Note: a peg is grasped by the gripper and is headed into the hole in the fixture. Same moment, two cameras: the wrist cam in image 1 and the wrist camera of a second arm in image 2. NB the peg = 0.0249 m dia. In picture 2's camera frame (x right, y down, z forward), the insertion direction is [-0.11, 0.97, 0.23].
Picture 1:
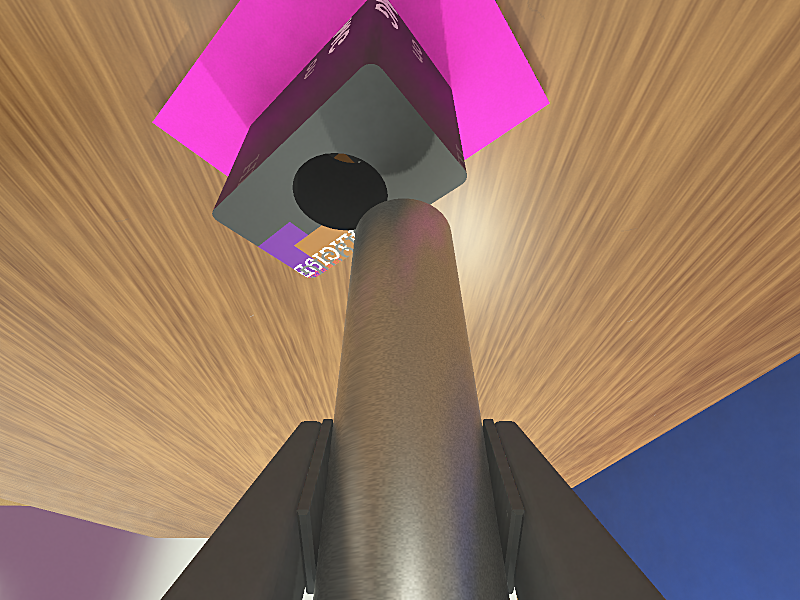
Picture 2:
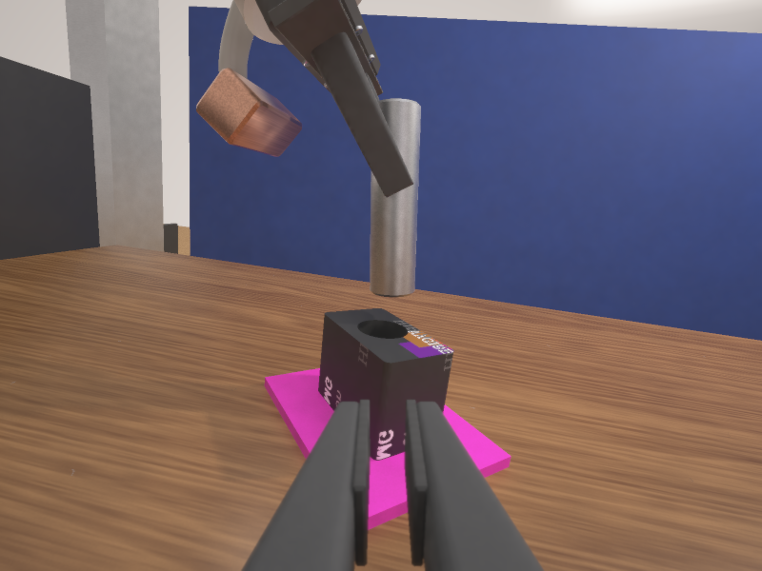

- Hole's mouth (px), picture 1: (340, 195)
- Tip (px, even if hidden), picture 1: (403, 236)
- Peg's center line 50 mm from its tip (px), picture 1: (407, 417)
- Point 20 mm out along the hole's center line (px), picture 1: (333, 245)
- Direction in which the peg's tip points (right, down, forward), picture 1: [-0.01, -0.73, 0.69]
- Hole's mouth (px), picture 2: (382, 328)
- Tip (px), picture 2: (392, 292)
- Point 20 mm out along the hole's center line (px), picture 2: (387, 291)
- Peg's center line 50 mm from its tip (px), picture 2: (394, 200)
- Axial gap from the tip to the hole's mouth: 15.6 mm
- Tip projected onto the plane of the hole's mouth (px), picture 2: (388, 318)
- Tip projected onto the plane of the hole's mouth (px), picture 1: (402, 198)

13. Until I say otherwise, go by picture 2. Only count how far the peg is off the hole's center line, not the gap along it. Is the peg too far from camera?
Yes

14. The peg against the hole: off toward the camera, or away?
away

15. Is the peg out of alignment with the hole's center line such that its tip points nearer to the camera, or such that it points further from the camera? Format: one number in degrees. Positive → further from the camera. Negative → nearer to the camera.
-1

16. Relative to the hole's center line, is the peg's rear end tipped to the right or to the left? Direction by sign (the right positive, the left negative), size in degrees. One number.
-6

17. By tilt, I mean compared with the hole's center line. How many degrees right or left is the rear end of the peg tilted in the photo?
6° left.

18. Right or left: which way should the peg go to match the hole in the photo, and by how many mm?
Left, 2.6 mm
